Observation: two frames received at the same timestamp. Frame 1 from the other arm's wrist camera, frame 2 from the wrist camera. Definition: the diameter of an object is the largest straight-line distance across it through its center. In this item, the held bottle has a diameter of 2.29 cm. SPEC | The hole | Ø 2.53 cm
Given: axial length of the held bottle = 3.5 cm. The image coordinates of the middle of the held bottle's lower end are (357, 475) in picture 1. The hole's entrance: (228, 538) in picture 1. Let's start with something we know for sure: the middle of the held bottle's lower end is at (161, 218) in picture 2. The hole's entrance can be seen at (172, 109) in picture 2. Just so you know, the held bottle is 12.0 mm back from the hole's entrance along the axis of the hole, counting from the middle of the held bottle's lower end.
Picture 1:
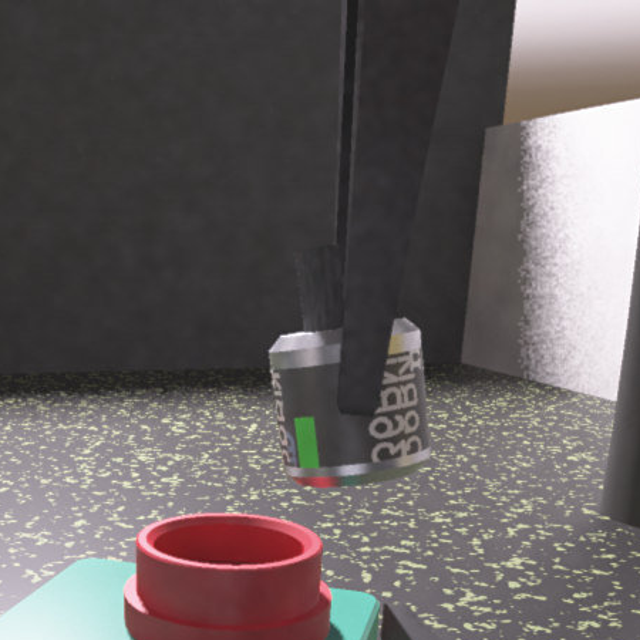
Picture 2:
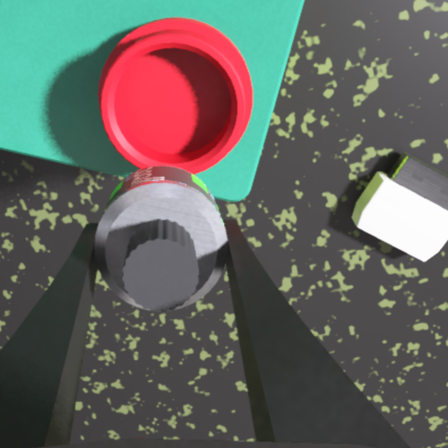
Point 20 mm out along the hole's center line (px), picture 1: (232, 419)
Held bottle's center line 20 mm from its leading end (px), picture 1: (343, 347)
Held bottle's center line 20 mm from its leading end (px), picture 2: (161, 246)
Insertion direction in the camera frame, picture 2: [0.04, -0.35, 0.94]
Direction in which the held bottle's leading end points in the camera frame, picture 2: [-0.04, -0.19, 0.98]
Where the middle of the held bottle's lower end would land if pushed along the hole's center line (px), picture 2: (166, 197)
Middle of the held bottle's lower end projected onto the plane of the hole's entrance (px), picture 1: (351, 546)

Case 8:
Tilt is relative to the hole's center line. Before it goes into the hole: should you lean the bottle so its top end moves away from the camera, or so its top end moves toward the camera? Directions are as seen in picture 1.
toward

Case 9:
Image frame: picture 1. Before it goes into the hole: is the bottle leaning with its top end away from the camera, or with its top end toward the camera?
away

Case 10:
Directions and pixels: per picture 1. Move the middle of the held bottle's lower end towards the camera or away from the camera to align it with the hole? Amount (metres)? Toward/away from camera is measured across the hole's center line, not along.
0.0011 m away

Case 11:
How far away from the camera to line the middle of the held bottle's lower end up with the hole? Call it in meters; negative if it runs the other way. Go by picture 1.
0.0011

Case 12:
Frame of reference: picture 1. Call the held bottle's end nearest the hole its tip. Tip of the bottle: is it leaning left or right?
Right.

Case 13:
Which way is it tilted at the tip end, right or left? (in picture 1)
right

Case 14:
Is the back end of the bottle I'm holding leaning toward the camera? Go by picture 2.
Yes.

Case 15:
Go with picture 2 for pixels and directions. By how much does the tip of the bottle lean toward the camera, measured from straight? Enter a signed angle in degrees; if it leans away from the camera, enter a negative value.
-10°
